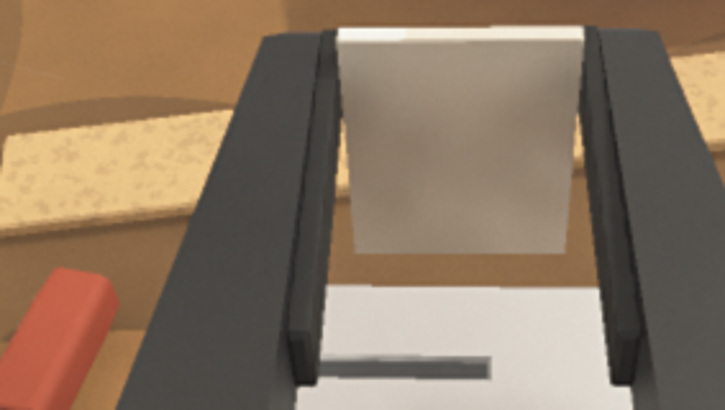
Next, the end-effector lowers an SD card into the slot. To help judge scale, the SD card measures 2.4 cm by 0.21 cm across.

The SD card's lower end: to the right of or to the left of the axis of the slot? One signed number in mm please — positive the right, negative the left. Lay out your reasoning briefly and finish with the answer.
Leading end at [459, 247], slot at [390, 367]
Gap along the axis ≈ 21.1 mm
Pushed straight in, it lands at [465, 352]
Its miss has a component of 75.4 px to the right
Scale that way ≈ 7.87 px/mm
Offset = 75.4 / 7.87 = 9.6 mm
So: 9.6

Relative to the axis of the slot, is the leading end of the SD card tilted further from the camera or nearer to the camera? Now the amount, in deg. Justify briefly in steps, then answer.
Leading end at [459, 247]
30 mm back along its center line: [459, 48]
If it were straight, that would be at [449, 55]
The difference has a component of 6.4 px further from the camera
At about 6.84 px/mm, that's 6.4 / 6.84 = 0.9 mm
Its back end leans asin(0.9 / 30) = 2° that way, so its leading end points nearer to the camera
So: 2° nearer

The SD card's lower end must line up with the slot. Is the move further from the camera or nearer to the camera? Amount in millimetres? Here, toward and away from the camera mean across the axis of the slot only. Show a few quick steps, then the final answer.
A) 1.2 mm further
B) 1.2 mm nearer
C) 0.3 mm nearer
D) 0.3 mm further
Leading end at [459, 247], slot at [390, 367]
Gap along the axis ≈ 21.1 mm
Pushed straight in, it lands at [465, 352]
Its miss has a component of 8.2 px further from the camera
Scale that way ≈ 6.71 px/mm
Offset = 8.2 / 6.71 = 1.2 mm
So: B

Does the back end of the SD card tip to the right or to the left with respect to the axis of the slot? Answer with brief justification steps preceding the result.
Leading end at [459, 247]
30 mm back along its center line: [459, 48]
If it were straight, that would be at [449, 55]
The difference has a component of 11.8 px to the right
At about 10.15 px/mm, that's 11.8 / 10.15 = 1.2 mm
Its back end leans asin(1.2 / 30) = 2° that way, so its leading end points to the left
So: right
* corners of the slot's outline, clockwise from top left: [296, 357], [487, 360], [487, 377], [294, 374]
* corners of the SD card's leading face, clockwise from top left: [356, 240], [563, 241], [564, 255], [355, 254]
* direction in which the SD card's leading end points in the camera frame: [0.03, 0.74, 0.67]
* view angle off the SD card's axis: 41°
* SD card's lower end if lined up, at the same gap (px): [377, 264]
